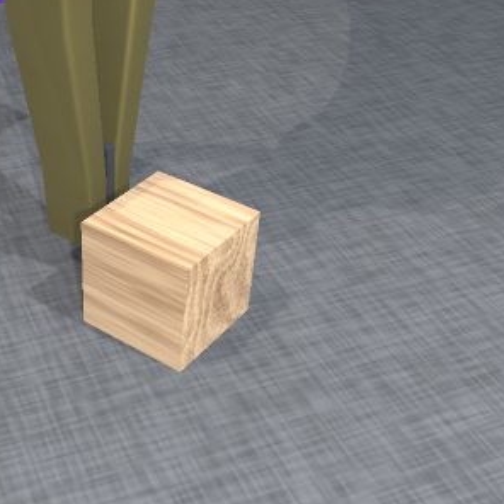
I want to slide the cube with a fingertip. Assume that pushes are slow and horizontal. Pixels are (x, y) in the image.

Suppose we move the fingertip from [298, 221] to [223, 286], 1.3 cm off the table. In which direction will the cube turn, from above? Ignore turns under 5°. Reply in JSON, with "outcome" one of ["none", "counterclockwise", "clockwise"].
{"outcome": "clockwise"}
